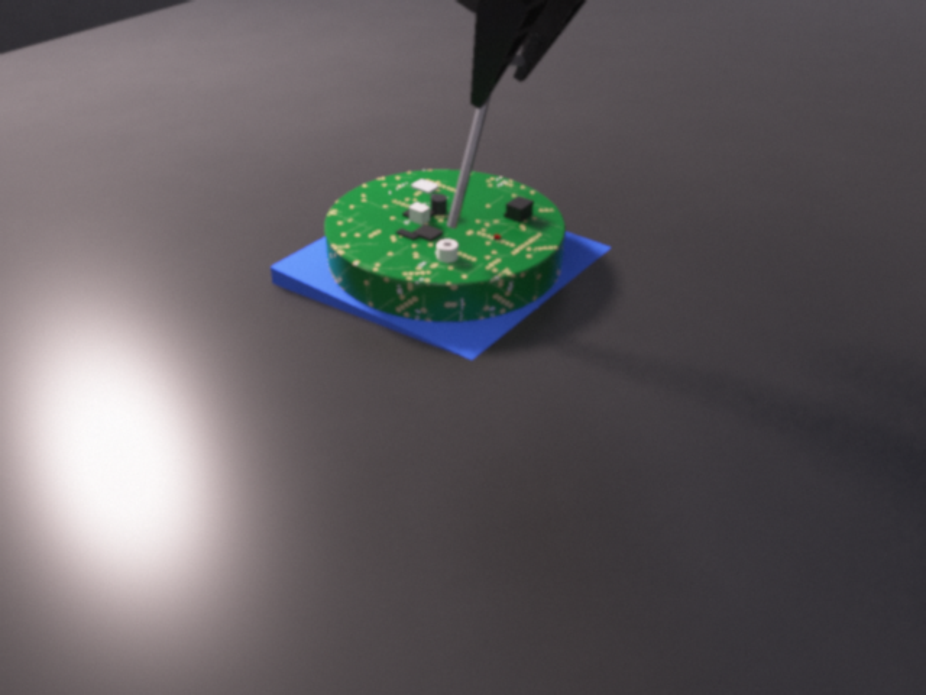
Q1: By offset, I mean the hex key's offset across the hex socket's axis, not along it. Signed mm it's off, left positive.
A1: -2 mm

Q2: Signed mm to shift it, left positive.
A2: 2 mm

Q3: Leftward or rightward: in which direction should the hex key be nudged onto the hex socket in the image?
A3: Leftward

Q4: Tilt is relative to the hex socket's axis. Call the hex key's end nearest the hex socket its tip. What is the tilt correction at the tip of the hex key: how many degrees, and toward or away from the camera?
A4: 12° away from the camera

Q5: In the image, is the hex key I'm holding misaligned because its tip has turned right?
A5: No

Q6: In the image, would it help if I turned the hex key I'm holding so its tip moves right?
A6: Yes

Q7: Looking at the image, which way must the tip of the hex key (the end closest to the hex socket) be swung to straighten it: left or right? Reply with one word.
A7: right

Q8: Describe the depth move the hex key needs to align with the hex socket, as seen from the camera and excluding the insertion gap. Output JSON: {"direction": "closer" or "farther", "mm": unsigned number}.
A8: {"direction": "closer", "mm": 3}

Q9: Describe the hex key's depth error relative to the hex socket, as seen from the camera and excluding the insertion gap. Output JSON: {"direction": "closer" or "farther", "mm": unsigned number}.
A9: {"direction": "farther", "mm": 3}

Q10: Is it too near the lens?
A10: No
